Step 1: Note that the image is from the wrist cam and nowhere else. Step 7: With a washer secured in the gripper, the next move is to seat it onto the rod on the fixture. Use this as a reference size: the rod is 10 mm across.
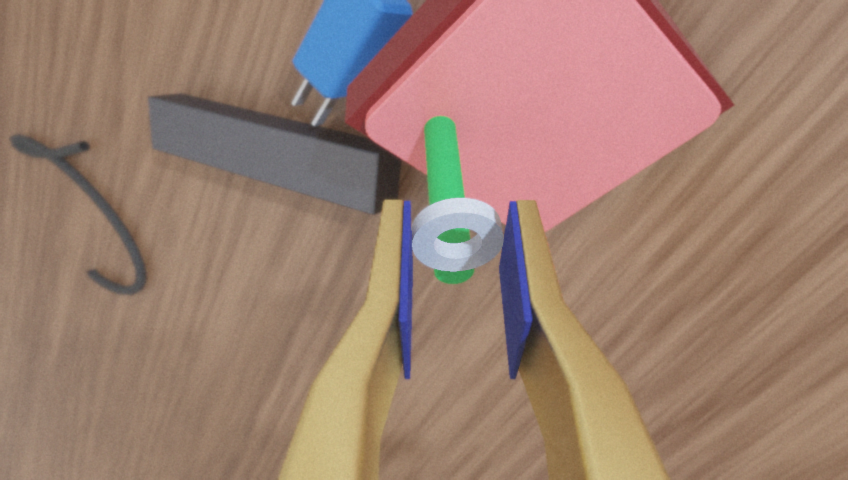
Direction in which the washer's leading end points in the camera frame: [-0.05, -0.77, 0.63]
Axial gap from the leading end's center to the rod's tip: 0.1 mm
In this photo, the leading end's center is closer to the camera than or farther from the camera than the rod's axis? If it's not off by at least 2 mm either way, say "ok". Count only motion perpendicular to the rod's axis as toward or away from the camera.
Closer
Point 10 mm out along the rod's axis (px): x=458, y=308
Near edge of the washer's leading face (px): x=453, y=197
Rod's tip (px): x=454, y=273
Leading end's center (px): x=456, y=228
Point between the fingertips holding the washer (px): x=457, y=236
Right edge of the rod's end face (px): x=472, y=272
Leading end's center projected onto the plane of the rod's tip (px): x=456, y=227
